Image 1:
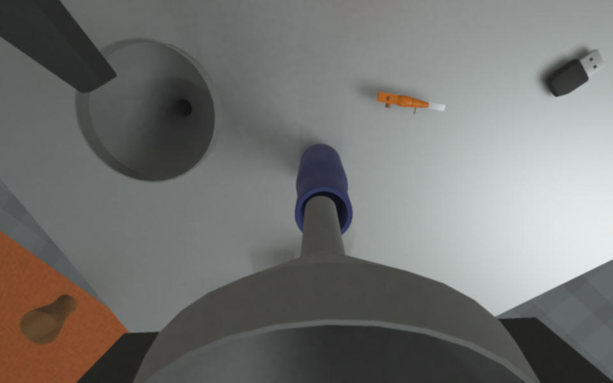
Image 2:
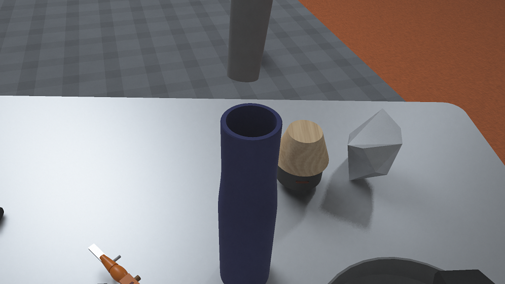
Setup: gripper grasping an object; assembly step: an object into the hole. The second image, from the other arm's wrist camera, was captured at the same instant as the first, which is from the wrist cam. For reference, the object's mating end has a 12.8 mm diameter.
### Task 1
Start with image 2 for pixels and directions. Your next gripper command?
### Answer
Tilt the object's back end 5 deg to the left and 11 deg toward the viewer, pivoting on its leading end. Move the object 3.6 mm to the right and 9.9 mm away from the viewer. Then guide it straight in.
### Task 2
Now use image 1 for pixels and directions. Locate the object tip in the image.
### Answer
(320, 209)
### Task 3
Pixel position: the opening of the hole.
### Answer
(323, 214)
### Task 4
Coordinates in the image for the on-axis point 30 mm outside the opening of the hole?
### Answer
(325, 243)
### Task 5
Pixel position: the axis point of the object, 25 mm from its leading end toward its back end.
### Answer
(322, 254)
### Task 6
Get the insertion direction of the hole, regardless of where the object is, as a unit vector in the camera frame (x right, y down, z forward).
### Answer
[0.02, -0.26, 0.96]
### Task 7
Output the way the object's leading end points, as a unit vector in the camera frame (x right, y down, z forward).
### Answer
[0.01, -0.45, 0.89]
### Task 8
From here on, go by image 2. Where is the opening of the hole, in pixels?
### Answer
(251, 120)
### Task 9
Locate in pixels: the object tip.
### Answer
(242, 75)
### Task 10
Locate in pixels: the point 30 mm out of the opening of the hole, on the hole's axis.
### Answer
(254, 49)
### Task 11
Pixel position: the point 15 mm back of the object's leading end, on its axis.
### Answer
(248, 29)
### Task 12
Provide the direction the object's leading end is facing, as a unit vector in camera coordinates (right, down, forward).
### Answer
[-0.12, 0.86, 0.50]
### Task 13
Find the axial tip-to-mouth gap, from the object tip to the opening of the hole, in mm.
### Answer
25.7
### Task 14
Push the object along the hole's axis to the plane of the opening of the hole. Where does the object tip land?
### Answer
(241, 136)
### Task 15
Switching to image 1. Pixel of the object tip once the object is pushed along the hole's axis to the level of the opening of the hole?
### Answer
(319, 189)
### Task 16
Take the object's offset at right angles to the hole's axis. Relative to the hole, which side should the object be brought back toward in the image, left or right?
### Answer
Right
